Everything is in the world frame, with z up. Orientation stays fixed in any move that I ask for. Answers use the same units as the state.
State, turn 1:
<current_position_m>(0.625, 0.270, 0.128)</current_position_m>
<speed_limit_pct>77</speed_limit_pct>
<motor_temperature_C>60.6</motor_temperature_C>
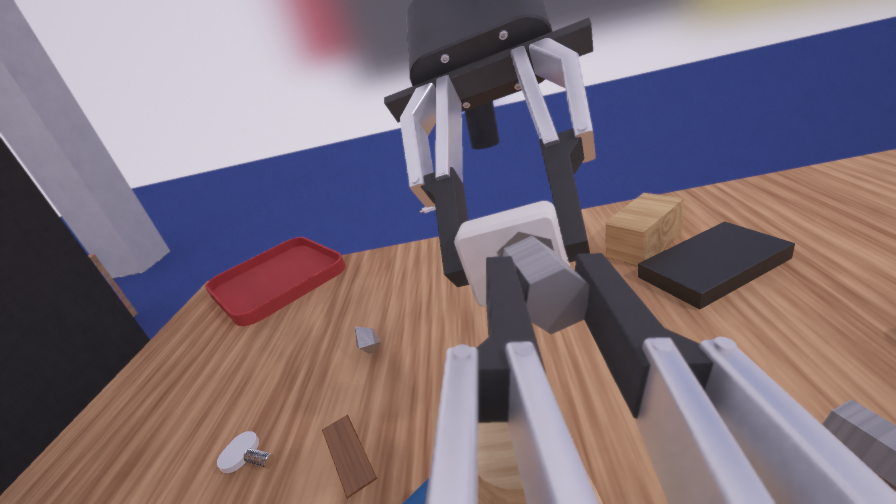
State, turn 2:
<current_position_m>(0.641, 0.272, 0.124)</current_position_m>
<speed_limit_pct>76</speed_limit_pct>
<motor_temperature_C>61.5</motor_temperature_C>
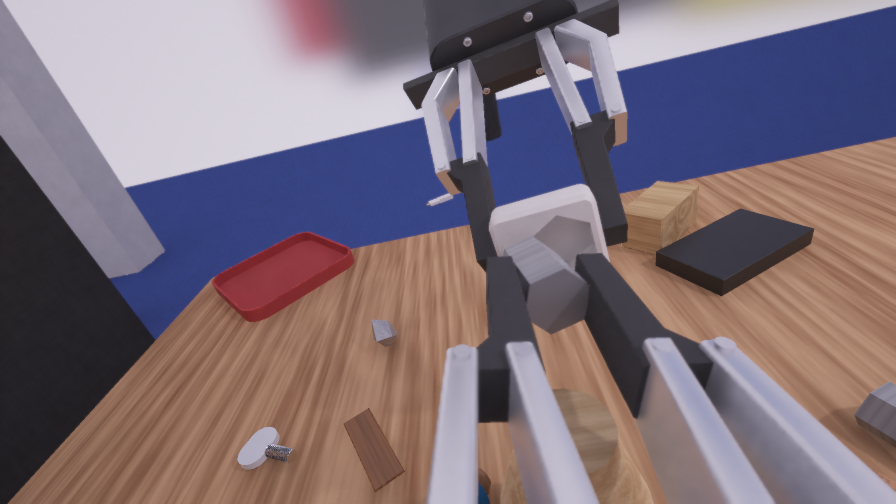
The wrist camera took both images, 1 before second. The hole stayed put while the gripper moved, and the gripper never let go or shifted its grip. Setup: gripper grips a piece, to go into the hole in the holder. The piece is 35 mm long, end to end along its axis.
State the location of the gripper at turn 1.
(0.625, 0.270, 0.128)
